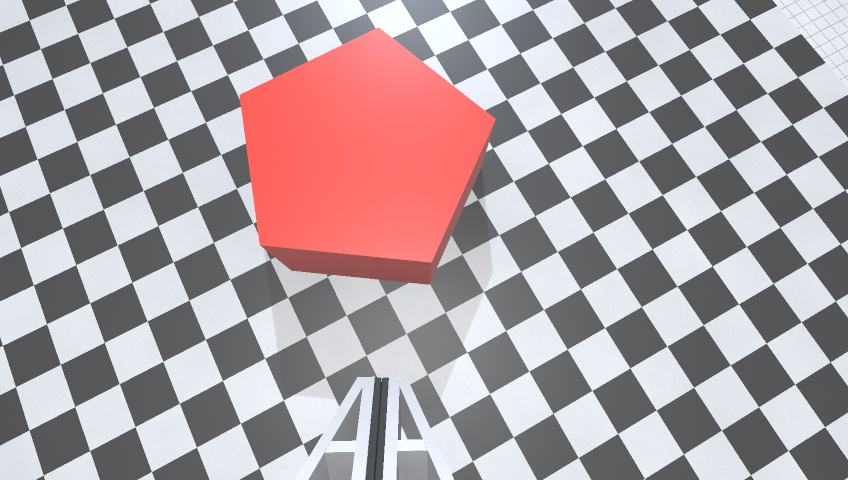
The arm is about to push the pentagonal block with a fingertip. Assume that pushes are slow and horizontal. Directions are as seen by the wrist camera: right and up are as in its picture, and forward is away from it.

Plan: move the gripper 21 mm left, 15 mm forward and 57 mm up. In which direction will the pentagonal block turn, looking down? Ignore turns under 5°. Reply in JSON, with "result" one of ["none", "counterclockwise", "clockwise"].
{"result": "clockwise"}
